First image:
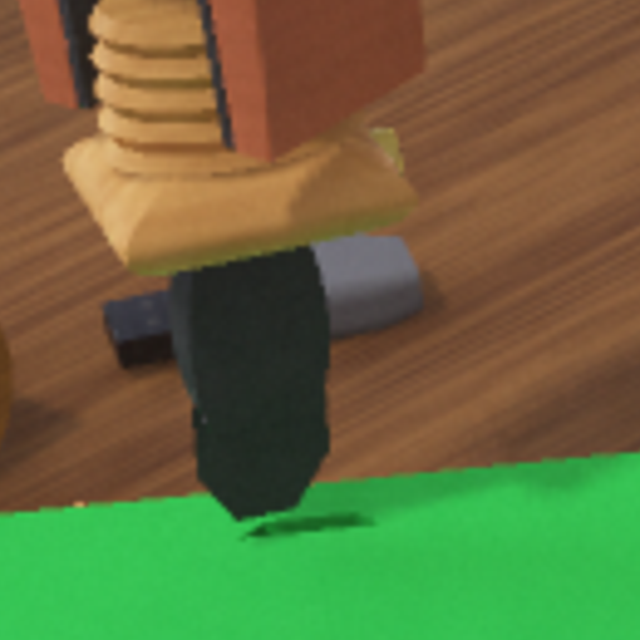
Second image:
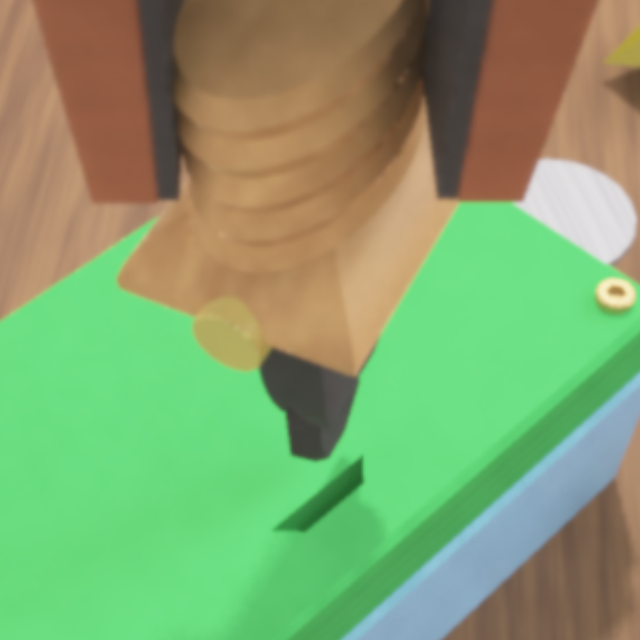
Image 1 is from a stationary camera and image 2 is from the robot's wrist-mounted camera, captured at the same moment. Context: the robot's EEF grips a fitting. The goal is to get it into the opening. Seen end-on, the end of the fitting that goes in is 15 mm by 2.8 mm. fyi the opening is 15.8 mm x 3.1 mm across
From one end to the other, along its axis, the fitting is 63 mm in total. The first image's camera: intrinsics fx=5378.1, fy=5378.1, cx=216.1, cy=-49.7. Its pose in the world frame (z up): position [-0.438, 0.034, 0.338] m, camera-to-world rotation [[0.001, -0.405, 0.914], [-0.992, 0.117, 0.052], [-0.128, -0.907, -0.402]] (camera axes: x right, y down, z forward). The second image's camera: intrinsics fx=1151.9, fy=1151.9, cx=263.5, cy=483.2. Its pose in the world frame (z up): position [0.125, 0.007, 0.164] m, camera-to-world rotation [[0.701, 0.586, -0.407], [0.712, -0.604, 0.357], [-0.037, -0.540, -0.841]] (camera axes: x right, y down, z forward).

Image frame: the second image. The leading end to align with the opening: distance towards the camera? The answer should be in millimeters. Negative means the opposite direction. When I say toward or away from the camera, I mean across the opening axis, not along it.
5.7

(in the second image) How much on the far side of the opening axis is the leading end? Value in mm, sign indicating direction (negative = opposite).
5.7

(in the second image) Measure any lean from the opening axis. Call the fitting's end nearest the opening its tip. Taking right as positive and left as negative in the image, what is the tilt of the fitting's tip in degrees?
3°

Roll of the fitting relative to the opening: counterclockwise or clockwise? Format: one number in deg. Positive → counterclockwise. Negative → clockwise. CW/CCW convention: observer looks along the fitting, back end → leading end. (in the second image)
19

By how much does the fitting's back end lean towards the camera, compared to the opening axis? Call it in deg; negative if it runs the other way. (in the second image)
2

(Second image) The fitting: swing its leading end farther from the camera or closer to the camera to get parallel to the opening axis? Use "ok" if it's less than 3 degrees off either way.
ok

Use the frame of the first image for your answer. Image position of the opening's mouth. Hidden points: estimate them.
[310, 524]

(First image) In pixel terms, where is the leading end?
[264, 512]

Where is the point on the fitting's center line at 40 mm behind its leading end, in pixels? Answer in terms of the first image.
[238, 186]

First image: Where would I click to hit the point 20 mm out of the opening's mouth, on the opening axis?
[288, 364]

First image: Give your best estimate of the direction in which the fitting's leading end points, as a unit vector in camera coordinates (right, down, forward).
[0.07, 0.90, 0.42]

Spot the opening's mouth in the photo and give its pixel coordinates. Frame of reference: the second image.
[326, 499]

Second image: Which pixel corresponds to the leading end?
[332, 442]

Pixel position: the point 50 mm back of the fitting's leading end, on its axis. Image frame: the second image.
[309, 121]

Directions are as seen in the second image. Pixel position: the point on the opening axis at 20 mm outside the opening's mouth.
[328, 401]

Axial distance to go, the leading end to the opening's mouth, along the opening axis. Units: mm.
4.0 mm

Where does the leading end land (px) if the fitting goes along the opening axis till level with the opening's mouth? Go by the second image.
[332, 461]

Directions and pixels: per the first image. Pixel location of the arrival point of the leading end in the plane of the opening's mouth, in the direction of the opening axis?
[269, 544]

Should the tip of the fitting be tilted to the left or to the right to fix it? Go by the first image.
The tip should be tilted to the right.

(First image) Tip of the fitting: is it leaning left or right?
Left.
